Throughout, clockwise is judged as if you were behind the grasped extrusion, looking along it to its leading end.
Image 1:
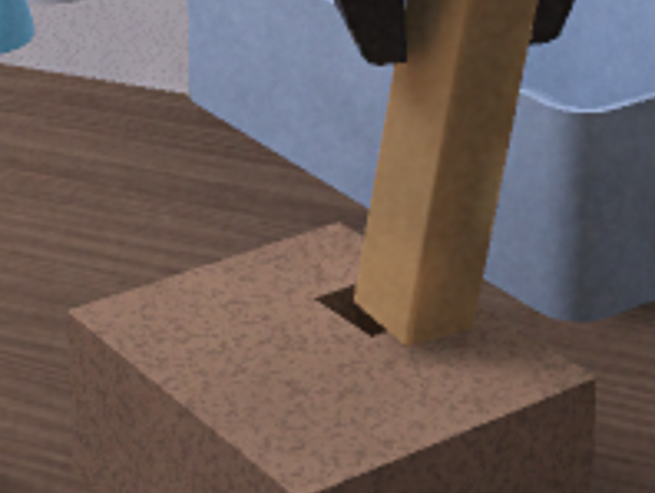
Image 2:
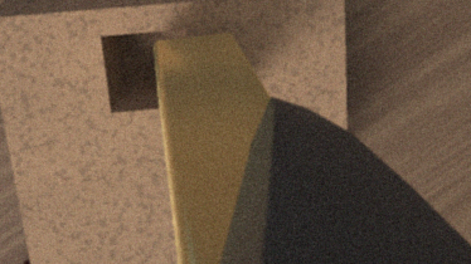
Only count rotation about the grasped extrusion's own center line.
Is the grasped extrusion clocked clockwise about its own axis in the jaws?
no
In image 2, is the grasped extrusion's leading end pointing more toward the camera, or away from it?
away
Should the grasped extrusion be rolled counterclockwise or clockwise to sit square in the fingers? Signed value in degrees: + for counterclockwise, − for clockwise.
-22.0
